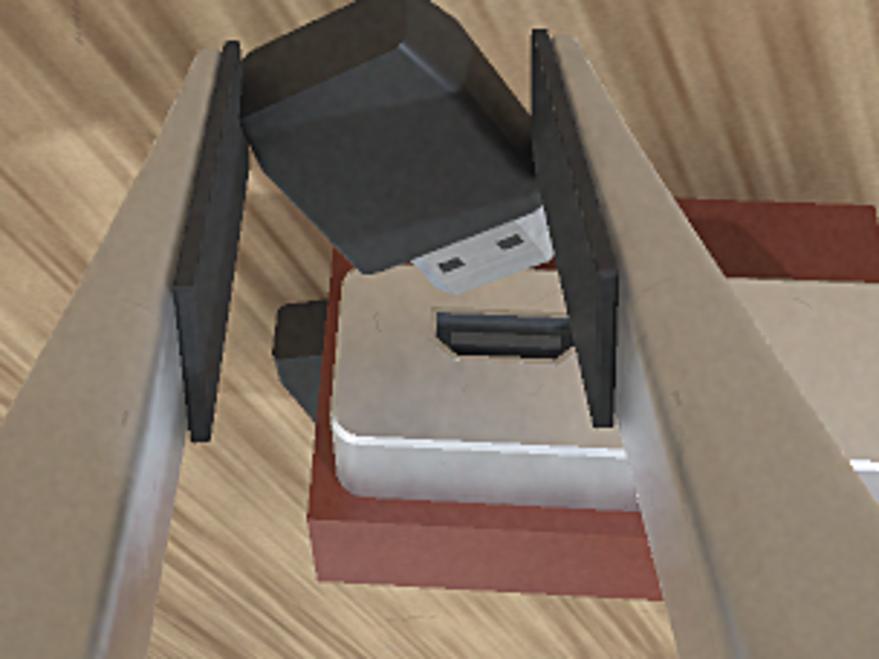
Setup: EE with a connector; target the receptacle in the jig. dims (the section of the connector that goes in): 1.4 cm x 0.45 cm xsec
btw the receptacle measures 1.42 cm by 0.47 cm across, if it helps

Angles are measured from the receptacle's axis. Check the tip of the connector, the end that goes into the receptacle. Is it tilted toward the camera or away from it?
Toward the camera
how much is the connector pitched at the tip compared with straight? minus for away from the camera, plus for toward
+5°
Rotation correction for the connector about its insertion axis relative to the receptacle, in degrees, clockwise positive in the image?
+5
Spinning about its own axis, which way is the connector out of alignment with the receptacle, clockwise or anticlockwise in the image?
It's out anticlockwise.
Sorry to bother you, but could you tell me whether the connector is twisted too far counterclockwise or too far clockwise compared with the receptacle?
Counterclockwise
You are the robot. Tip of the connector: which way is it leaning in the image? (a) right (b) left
a
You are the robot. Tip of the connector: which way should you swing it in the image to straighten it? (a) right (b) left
b
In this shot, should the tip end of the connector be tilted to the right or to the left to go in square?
It should be tilted to the left.
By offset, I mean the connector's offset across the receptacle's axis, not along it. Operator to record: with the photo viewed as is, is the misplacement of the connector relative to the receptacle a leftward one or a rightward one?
Leftward
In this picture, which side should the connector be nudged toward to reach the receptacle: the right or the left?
It should be nudged toward the right.
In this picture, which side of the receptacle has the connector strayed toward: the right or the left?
It has strayed toward the left.
